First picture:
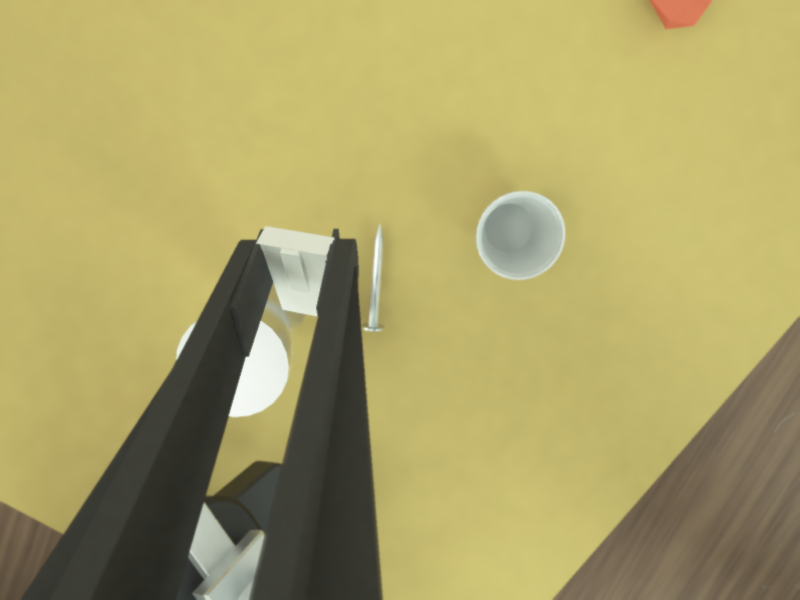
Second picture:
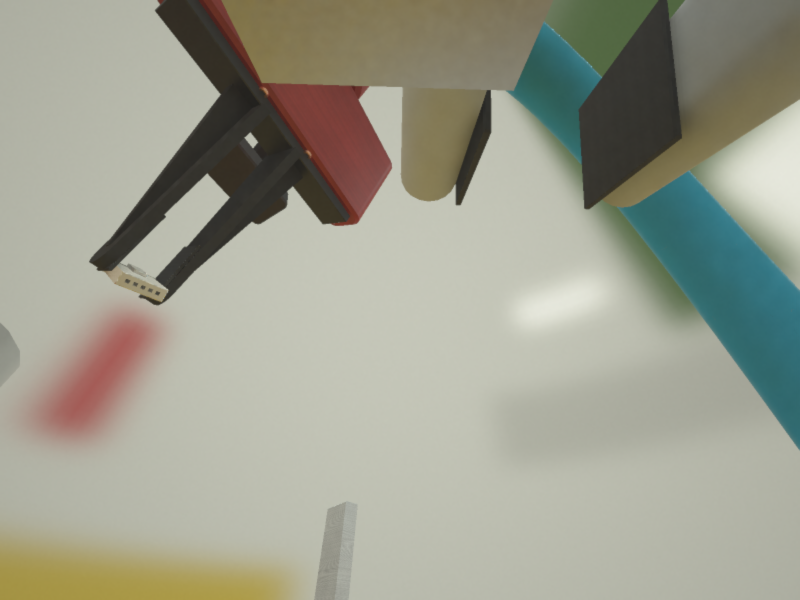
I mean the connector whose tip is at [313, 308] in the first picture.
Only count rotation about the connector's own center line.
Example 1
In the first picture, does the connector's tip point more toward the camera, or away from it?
away

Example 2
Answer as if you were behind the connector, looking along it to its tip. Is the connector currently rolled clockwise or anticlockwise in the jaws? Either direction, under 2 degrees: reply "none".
clockwise
